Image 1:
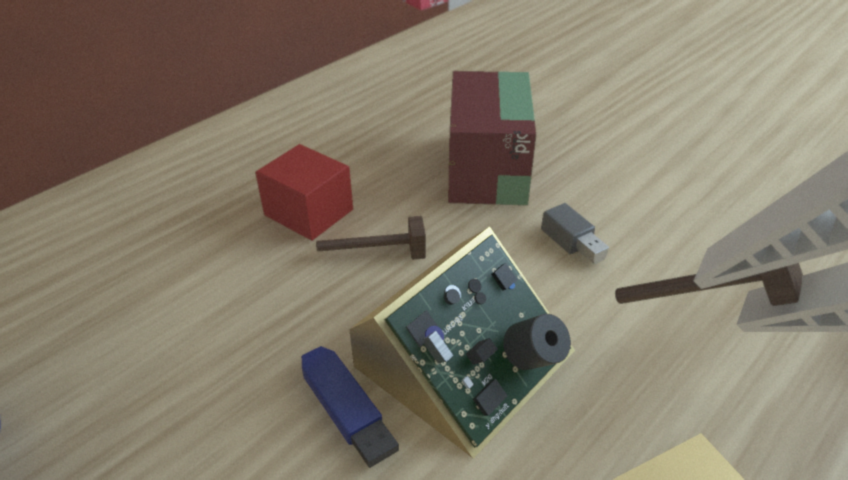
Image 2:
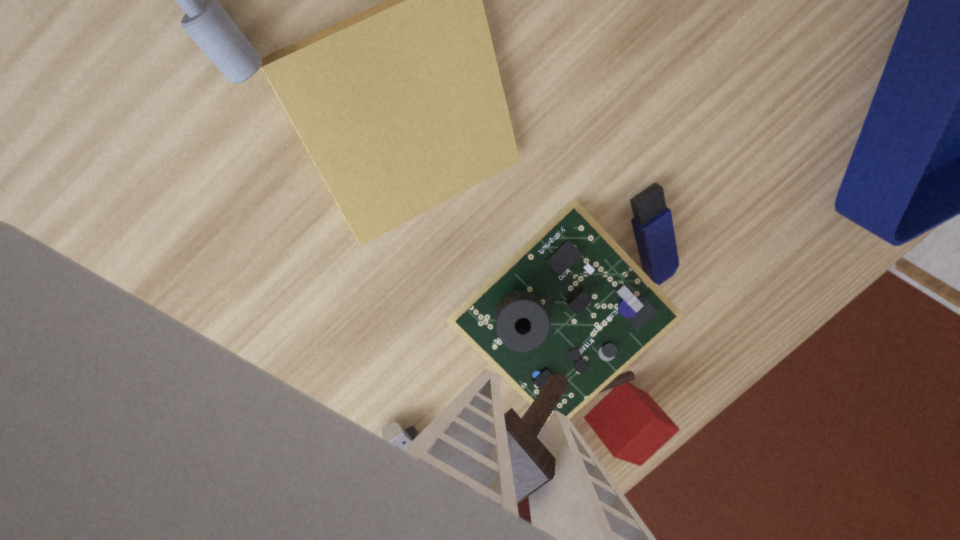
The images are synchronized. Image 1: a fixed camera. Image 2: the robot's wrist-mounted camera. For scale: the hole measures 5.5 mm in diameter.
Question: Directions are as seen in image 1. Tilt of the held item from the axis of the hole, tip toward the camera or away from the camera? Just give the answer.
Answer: toward
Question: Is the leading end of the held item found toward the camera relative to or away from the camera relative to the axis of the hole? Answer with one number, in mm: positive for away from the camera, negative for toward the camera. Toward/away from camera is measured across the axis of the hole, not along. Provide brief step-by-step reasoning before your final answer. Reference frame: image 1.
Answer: Image 1: tip at [618, 296], hole at [551, 338]
Image 2: tip at [559, 381], hole at [523, 326]
Let g be the gap along the axis, d the offset away from image 1's camera, and s the offset downward in image 1
s ≈ -6.8 mm
In image 1 it looks 22.6 mm out along the axis: 0.65 g + 0.76 d + 0.02 s = 22.6
In image 2 it looks 4.9 mm across the axis (right is positive): -1.0 d - 0.1 s = 4.9
Solving: g = 39.9 mm, d = -4.2 mm
Answer: -4.2
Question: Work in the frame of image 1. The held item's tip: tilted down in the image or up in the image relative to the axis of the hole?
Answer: up
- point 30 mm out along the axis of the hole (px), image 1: [611, 321]
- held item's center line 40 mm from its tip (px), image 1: [758, 271]
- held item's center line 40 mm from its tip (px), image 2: [514, 449]
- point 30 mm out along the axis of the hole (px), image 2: [531, 353]
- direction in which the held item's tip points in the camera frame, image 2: [0.35, -0.16, 0.92]
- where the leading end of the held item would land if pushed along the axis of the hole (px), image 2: [542, 339]
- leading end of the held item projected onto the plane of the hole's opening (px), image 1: [536, 322]
